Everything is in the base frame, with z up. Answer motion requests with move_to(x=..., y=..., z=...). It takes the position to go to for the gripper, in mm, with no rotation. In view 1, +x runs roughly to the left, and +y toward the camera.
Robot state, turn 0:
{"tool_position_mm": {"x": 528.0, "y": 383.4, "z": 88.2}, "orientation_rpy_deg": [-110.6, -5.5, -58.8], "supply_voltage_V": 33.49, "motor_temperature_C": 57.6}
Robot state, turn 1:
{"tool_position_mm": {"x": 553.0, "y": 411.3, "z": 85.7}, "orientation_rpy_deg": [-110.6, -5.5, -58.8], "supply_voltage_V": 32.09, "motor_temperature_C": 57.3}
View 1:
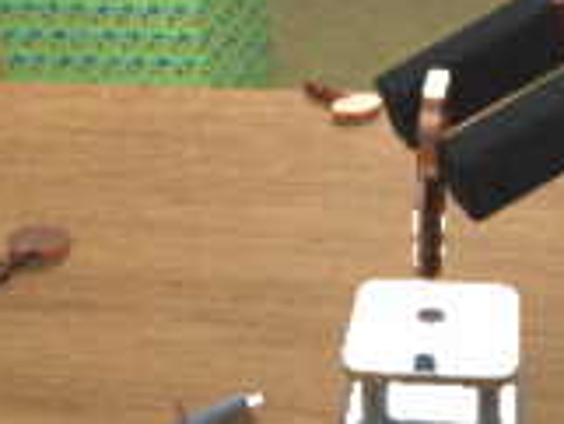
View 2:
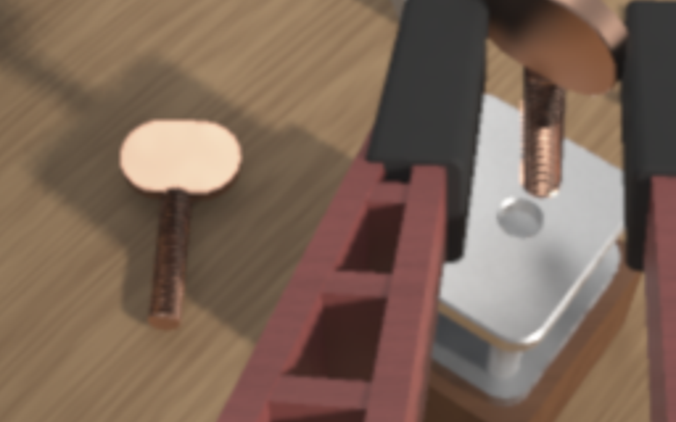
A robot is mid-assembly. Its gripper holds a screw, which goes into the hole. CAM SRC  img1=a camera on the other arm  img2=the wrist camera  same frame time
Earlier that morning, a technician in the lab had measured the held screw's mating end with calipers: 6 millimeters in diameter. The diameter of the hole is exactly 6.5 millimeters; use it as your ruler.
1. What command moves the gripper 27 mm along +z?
move_to(x=553.0, y=411.3, z=112.7)
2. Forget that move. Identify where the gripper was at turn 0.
{"x": 528.0, "y": 383.4, "z": 88.2}
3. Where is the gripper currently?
{"x": 553.0, "y": 411.3, "z": 85.7}
